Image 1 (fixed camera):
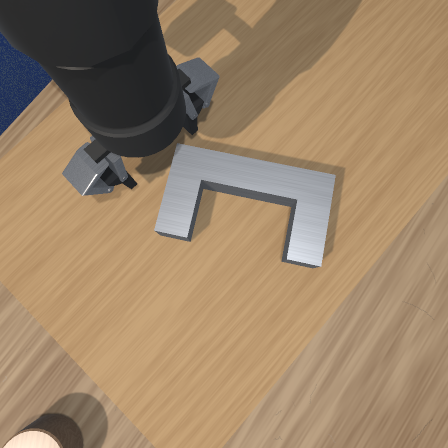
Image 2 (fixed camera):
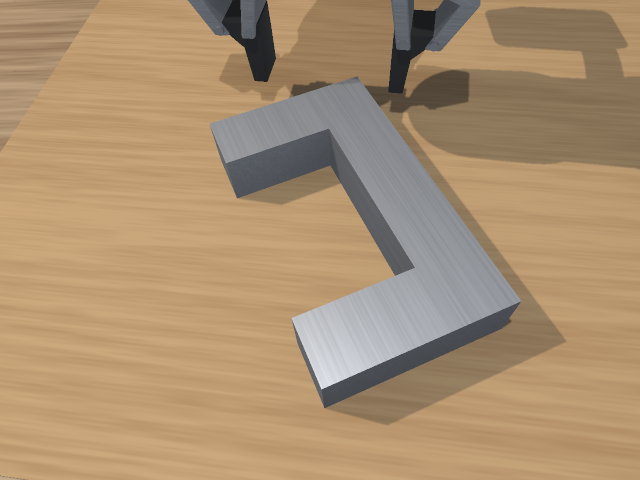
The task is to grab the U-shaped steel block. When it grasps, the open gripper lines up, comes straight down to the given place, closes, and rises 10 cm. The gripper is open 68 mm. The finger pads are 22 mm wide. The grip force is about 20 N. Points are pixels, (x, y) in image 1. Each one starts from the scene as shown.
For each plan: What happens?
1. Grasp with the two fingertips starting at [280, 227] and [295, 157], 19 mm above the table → A finger hits the U-shaped steel block on the way in.
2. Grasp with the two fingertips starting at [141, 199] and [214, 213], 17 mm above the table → It slips out of the fingers as they lift.
